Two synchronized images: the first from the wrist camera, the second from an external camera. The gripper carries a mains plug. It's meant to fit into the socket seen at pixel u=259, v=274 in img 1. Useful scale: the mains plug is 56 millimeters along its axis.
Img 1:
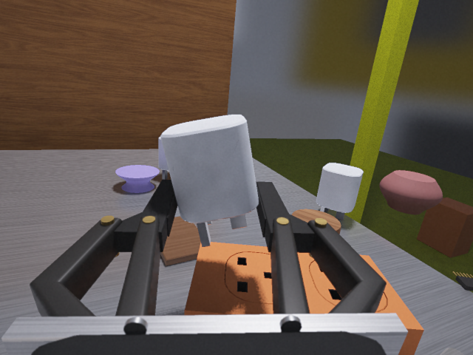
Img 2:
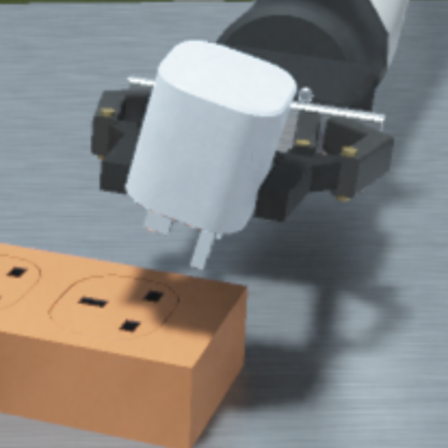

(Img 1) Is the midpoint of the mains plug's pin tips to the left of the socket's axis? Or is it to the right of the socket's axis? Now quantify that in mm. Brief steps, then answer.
Bottom at (225, 229), socket at (259, 274)
Gap along the axis ≈ 27.2 mm
Pushed straight in, it lands at (221, 272)
Its miss has a component of 37.5 px to the left
Scale that way ≈ 1.79 px/mm
Offset = 37.5 / 1.79 = 20.9 mm
Answer: Left, 20.9 mm
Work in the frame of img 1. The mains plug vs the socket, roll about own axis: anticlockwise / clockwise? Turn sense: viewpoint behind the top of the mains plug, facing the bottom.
Anticlockwise
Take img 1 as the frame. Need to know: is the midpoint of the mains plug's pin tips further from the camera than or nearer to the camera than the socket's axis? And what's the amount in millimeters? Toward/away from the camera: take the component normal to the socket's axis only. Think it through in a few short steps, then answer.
Img 1: bottom at (225, 229), socket at (259, 274)
Img 2: bottom at (178, 238), socket at (114, 305)
Let g be the gap along the axis, d the offset away from img 1's camera, and s the offset to the right in img 1
s ≈ -20.9 mm
In img 1 it looks 19.1 mm out along the axis: 0.8 g + 0.6 d + 0.05 s = 19.1
In img 2 it looks 21.0 mm out along the axis: 0.89 g - 0.42 d + 0.2 s = 21.0
Solving: g = 27.1 mm, d = -2.5 mm
Answer: Nearer, 2.5 mm
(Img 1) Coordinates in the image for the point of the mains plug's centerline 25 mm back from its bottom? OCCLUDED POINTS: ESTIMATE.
(216, 185)
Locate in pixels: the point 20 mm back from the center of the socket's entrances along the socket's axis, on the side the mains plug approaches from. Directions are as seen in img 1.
(263, 243)
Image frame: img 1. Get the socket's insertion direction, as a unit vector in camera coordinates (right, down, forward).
[-0.09, 0.94, 0.32]
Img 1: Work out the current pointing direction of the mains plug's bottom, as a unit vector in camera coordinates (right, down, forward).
[0.16, 0.93, 0.32]
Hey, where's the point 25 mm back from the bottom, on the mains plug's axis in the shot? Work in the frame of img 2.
(200, 168)
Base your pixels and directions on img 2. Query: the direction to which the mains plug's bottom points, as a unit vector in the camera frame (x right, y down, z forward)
[-0.24, 0.77, 0.59]
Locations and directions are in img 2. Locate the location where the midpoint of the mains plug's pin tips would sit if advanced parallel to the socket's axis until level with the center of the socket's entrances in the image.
(176, 315)
